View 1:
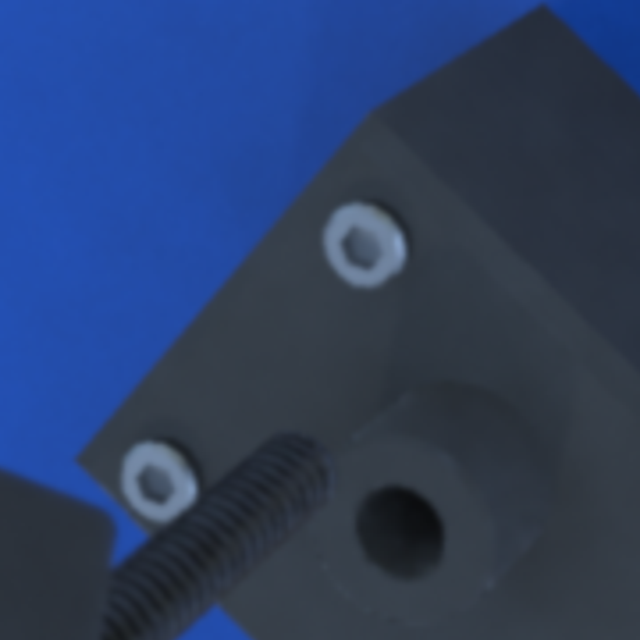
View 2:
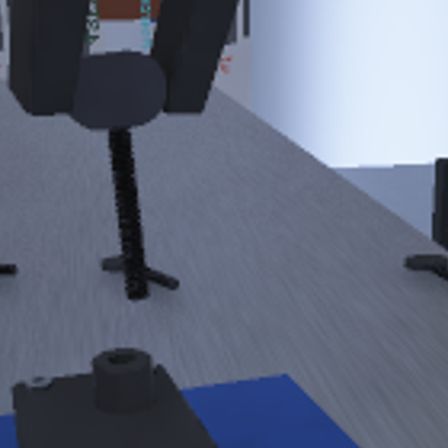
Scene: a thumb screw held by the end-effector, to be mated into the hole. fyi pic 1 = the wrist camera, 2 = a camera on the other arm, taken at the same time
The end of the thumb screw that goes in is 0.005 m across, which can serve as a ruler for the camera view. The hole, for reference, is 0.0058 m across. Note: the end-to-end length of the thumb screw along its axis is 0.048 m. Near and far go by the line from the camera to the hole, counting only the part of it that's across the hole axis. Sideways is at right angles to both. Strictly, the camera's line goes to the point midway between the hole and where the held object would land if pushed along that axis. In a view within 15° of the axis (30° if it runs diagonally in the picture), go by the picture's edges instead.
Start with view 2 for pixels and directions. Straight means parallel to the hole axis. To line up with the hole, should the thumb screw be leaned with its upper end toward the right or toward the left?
Its upper end should be leaned toward the right.
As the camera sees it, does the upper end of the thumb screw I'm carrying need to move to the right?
Yes
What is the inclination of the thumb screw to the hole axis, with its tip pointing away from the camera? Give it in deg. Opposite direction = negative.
1
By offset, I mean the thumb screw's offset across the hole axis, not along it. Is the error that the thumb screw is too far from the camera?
Yes
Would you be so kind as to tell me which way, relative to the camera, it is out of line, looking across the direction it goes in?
Away from the camera
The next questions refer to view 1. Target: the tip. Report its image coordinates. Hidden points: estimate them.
[299, 470]
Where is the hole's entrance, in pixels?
[398, 532]
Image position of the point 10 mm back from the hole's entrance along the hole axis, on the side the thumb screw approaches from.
[326, 600]
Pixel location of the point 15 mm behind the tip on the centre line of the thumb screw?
[163, 587]
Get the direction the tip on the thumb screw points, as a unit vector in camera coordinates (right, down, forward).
[0.41, -0.30, 0.86]
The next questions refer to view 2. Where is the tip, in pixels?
[138, 297]
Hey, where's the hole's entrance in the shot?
[122, 358]
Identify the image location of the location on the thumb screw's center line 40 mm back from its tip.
[114, 95]
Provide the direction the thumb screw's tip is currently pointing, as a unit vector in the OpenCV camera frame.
[0.08, 0.93, 0.36]
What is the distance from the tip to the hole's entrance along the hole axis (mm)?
10 mm
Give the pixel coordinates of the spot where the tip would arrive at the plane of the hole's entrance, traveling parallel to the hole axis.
[140, 345]
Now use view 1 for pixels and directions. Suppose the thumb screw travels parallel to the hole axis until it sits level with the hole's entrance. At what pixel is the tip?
[377, 405]
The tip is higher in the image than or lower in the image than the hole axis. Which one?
higher
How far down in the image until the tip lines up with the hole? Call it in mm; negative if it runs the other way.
6
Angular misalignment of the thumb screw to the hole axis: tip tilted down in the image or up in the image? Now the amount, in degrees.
up, 1°
